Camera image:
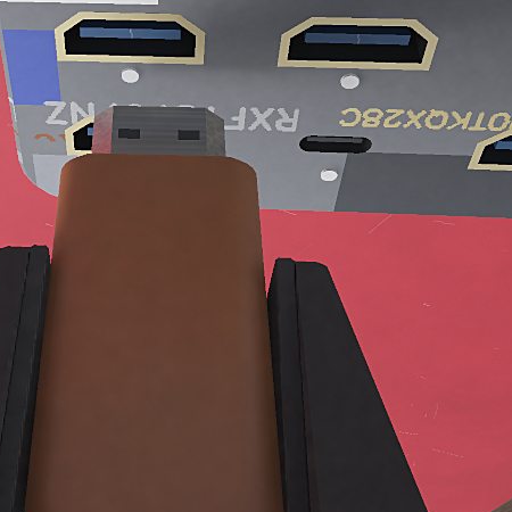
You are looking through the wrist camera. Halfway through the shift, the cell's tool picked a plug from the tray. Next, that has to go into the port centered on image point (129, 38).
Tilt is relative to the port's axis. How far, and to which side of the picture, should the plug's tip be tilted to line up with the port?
2° to the right

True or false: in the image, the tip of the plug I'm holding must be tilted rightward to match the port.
True

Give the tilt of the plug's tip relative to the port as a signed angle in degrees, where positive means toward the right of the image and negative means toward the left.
-2°

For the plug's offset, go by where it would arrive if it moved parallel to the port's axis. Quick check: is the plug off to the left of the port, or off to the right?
It's off to the right.

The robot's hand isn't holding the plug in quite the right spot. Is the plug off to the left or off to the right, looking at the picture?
It's off to the right.

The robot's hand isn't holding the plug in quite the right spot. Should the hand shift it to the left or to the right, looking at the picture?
It should shift it to the left.

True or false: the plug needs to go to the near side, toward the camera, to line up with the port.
True

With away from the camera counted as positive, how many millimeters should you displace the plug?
-4.4 mm
